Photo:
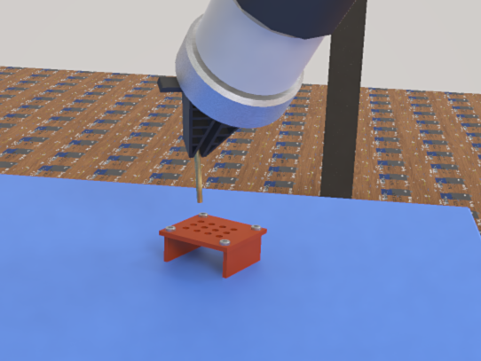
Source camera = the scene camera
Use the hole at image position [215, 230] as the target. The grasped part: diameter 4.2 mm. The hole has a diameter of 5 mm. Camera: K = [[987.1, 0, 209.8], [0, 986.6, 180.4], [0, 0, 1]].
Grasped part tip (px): (199, 202)
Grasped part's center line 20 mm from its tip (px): (198, 174)
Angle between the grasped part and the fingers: 42.6°
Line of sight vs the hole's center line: 71.3°
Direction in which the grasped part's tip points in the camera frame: [0.05, 0.95, 0.31]
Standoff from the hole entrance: 10.4 mm
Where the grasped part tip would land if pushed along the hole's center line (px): (199, 216)
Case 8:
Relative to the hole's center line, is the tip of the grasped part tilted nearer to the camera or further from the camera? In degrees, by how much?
2.4° further
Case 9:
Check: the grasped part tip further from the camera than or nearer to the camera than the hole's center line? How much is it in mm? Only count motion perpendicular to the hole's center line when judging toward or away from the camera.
29.3 mm further
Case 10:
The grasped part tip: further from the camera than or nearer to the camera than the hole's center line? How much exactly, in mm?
29.3 mm further
